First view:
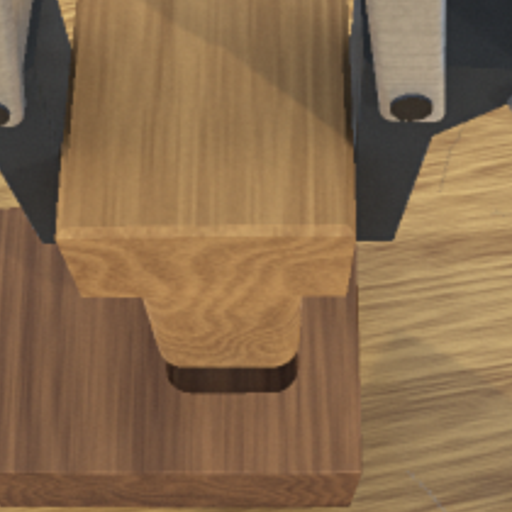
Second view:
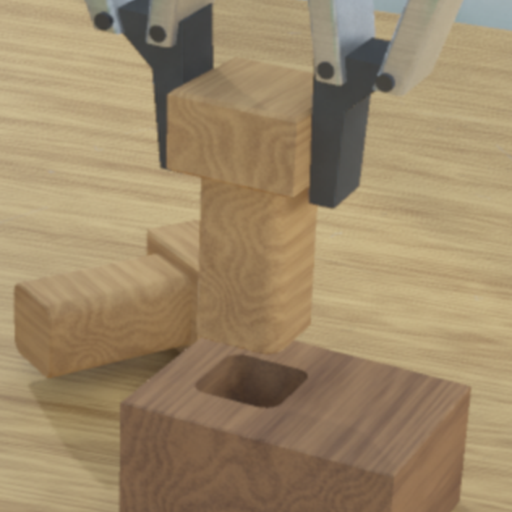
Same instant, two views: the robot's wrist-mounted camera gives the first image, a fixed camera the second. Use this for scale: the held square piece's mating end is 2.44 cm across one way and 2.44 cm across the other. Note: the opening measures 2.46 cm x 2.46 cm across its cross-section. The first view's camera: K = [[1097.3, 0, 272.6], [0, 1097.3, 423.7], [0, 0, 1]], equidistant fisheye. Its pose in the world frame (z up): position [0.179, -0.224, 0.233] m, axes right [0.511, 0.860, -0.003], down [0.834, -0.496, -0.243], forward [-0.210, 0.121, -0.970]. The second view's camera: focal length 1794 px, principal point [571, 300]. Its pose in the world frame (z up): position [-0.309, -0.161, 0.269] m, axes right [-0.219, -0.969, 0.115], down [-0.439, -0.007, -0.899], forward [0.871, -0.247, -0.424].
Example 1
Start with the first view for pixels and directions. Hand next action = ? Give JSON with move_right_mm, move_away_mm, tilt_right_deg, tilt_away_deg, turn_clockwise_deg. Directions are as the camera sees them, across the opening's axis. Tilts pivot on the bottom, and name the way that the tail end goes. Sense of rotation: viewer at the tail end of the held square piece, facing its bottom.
{"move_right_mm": 0.0, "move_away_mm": 0.0, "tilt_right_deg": 0, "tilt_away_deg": 0, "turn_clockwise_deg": 0}
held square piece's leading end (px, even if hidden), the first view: [229, 301]
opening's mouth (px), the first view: [232, 330]
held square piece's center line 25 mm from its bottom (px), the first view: [222, 244]
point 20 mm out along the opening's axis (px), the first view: [227, 292]
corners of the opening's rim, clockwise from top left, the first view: [168, 270], [297, 269], [298, 393], [165, 393]
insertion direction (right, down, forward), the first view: [0.00, 0.24, 0.97]
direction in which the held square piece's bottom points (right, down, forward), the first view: [0.00, 0.24, 0.97]
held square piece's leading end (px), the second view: [254, 329]
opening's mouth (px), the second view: [252, 380]
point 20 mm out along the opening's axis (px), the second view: [255, 313]
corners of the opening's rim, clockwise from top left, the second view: [188, 388], [232, 351], [314, 372], [273, 411]
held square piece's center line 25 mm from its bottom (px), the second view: [257, 242]
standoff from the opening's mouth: 15.5 mm
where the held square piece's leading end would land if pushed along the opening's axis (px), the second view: [252, 380]
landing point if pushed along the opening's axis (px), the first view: [232, 330]
